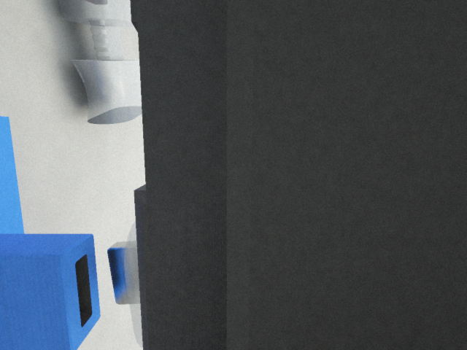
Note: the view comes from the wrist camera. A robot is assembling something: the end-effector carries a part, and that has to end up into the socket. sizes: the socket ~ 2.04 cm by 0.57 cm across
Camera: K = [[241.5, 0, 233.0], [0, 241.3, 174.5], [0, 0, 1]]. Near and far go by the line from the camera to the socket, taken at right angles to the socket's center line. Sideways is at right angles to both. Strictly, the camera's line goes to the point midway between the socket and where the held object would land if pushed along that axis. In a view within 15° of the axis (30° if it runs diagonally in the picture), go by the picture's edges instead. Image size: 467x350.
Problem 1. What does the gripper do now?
Tilt the part's back end 3° toward the bottom of the picture and 5° further from the camera, pivoting on its tip. Shift the part 5 mm toward the bottom of the picture and 8 mm nearer to the camera. Then push it straight in.
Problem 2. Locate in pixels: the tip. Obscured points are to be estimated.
[115, 273]
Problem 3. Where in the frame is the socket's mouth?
[84, 290]
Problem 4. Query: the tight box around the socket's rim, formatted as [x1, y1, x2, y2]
[74, 253, 92, 328]
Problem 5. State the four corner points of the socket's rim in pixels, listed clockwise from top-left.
[74, 262], [86, 253], [92, 314], [81, 328]
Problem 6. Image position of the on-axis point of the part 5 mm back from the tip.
[130, 272]
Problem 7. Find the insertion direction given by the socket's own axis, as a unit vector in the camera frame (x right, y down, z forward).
[-1.00, 0.00, -0.02]
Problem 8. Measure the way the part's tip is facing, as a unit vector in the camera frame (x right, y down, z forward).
[-1.00, 0.07, 0.04]
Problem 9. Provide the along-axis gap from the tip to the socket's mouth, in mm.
5 mm
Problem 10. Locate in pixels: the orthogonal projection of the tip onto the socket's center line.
[100, 290]
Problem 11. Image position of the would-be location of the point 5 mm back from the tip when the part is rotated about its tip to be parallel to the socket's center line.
[130, 273]
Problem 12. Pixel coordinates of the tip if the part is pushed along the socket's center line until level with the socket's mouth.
[101, 273]
